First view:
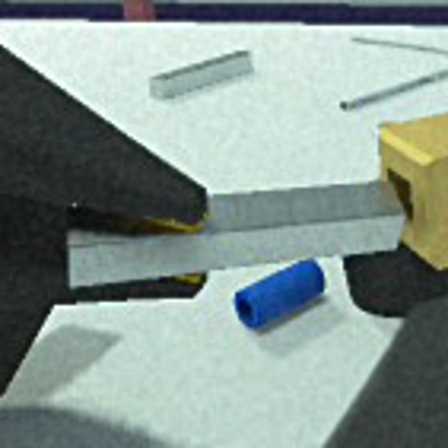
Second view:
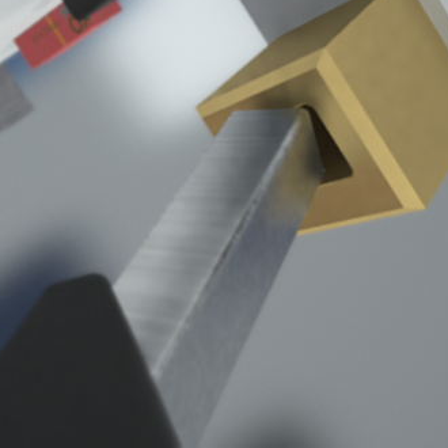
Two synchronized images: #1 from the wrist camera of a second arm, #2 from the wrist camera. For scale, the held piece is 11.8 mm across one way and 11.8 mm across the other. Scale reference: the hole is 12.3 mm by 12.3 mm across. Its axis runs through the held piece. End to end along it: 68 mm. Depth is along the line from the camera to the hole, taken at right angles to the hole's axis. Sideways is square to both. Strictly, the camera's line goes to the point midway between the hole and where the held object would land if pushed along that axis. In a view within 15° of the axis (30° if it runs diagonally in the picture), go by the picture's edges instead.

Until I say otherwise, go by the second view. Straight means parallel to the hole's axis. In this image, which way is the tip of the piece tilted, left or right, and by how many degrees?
Left, 9 degrees
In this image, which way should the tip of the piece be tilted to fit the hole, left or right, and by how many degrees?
Right, 9 degrees
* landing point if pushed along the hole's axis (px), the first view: [401, 212]
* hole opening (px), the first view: [399, 199]
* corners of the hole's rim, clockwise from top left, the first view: [386, 166], [410, 183], [413, 233], [389, 214]
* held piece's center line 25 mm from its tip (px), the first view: [284, 225]
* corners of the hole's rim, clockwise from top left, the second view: [245, 128], [309, 102], [355, 176], [288, 194]
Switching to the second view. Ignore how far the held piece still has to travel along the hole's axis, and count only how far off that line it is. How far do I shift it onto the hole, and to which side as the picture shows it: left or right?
2.9 mm to the right
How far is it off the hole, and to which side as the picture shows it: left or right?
2.9 mm to the left
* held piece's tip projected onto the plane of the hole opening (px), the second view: [284, 136]
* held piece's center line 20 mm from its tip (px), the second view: [225, 234]
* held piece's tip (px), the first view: [392, 214]
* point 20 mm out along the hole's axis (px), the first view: [318, 221]
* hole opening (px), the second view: [298, 151]
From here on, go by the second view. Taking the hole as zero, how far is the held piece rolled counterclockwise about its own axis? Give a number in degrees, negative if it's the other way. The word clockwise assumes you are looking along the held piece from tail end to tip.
-22
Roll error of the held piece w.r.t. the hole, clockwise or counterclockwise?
clockwise
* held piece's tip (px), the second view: [277, 144]
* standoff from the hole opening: 2.3 mm
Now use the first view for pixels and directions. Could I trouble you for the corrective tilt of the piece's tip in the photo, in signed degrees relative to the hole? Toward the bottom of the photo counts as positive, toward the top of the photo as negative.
-9°
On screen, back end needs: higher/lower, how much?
Lower, 9°
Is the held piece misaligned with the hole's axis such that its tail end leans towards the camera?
no
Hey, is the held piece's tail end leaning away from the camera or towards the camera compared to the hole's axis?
away
